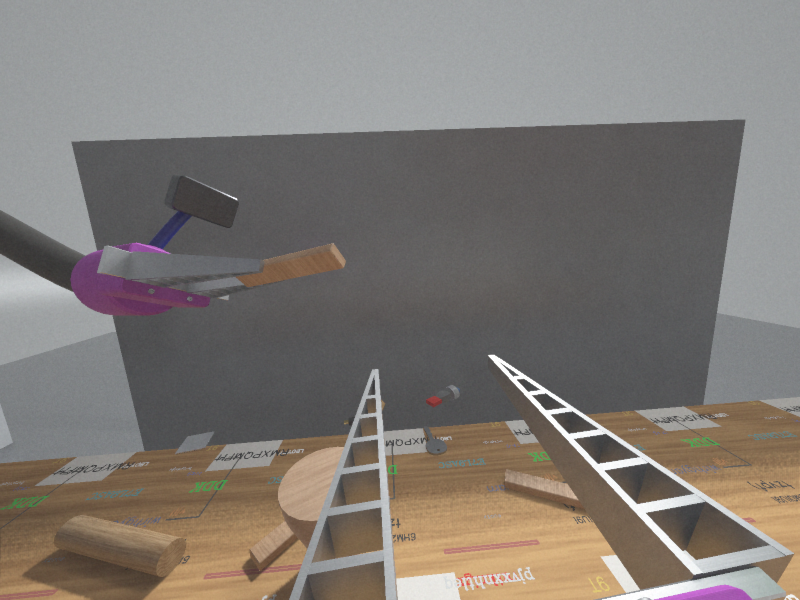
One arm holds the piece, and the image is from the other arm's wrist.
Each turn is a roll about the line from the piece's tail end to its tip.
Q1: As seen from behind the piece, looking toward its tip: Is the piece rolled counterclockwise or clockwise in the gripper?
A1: counterclockwise
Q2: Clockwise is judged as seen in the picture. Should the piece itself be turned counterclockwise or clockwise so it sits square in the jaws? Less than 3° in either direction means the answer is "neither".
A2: counterclockwise
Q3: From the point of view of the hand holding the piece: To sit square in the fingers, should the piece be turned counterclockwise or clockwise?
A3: clockwise
